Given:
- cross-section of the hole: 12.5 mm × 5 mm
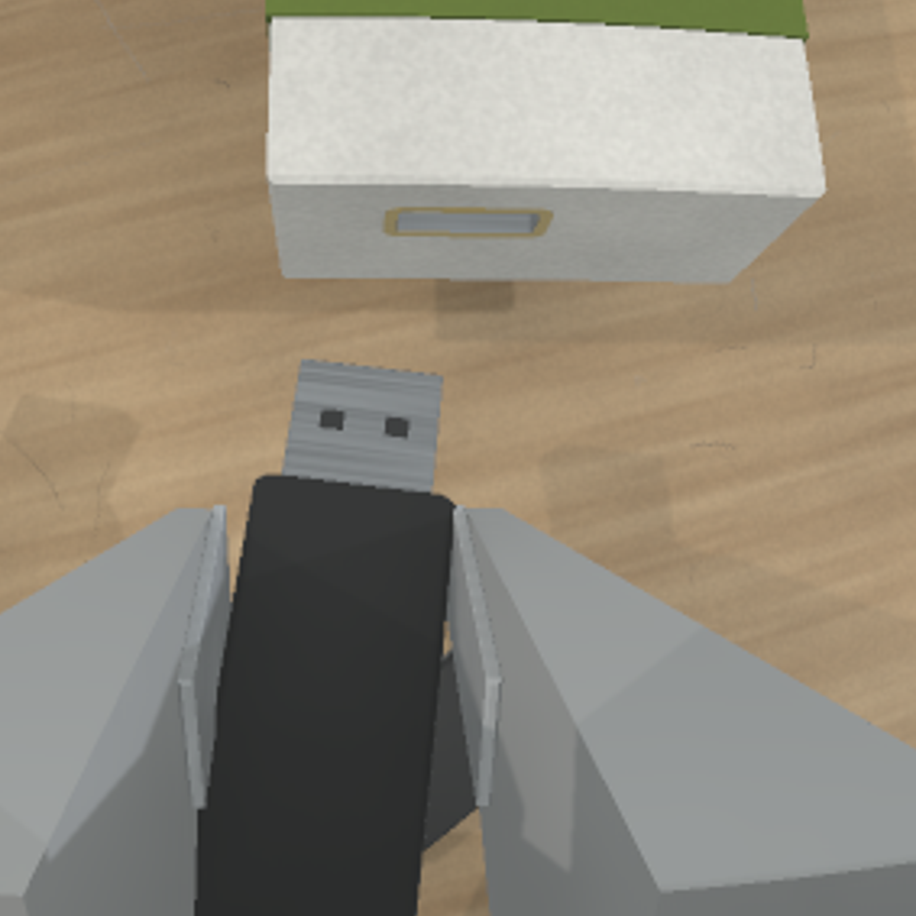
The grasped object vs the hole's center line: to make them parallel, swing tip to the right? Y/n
No
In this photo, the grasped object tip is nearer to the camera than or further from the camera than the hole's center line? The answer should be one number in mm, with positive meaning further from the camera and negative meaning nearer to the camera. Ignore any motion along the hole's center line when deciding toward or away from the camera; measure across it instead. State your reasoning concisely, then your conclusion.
Tip at (371, 379), hole at (467, 222)
Gap along the axis ≈ 14.0 mm
Pushed straight in, it lands at (369, 225)
Its miss has a component of 0.5 px further from the camera
Scale that way ≈ 3.98 px/mm
Offset = 0.5 / 3.98 = 0.1 mm
Answer: +0.1
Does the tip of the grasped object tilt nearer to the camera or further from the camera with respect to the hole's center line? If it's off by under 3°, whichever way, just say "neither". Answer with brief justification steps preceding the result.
If it were straight, the grasped object would be seen about 77° from end-on
It's seen about 57° from end-on
Its tail end leans 77 - 57 = 20° nearer to the camera, so its tip points further from the camera
Answer: Further
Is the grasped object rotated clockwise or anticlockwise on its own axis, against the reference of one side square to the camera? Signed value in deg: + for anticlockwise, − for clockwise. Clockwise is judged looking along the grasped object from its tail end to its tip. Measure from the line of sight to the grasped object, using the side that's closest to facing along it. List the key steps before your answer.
Across its tip, its midline runs from (301, 371) to (441, 388)
Square to the camera, that would run from (301, 370) to (440, 389)
So it's rolled about 2° anticlockwise
Answer: +2
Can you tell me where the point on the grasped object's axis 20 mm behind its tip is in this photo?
(341, 597)
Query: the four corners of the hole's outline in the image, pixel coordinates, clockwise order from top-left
(398, 211), (541, 213), (532, 233), (395, 231)
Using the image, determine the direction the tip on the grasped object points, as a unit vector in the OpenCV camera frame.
[0.11, -0.85, 0.52]
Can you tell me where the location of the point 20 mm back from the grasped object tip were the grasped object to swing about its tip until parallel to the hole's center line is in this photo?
(373, 616)
